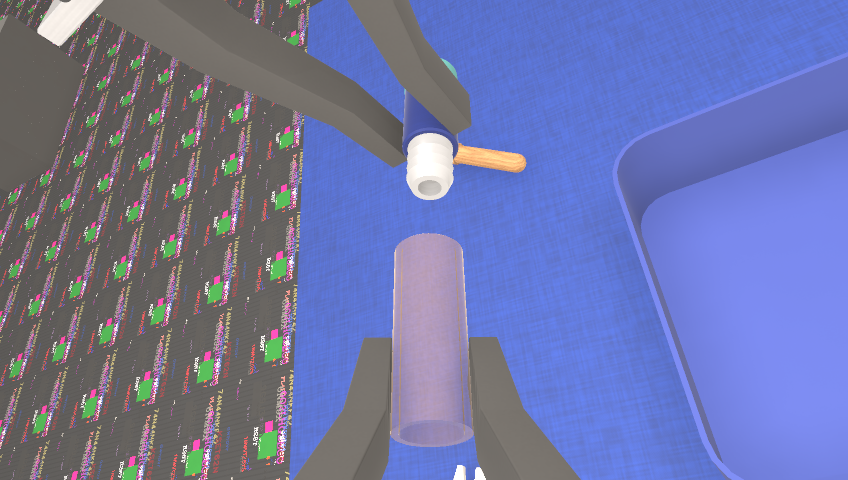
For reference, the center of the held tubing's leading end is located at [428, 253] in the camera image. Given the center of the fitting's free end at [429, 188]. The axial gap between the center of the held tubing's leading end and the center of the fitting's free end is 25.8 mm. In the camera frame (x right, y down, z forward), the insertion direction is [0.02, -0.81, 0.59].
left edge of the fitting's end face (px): [411, 187]
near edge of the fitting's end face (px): [429, 175]
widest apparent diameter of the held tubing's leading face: 68 px
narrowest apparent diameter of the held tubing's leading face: 39 px
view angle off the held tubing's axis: 55°
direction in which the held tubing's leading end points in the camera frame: [-0.01, -0.81, 0.59]
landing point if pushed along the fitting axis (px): [429, 183]
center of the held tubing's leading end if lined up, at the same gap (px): [428, 257]
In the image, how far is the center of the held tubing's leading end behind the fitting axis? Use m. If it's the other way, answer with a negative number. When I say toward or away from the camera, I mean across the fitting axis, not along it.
-0.0023
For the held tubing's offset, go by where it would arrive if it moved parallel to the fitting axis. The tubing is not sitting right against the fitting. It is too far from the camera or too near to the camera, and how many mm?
Too near to the camera, by 2.3 mm.
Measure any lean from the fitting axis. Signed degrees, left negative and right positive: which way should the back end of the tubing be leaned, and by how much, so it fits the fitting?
-2°
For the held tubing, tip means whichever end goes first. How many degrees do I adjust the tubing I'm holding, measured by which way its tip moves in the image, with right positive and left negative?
2°
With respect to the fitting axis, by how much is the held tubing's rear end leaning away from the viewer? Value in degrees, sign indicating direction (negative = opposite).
0
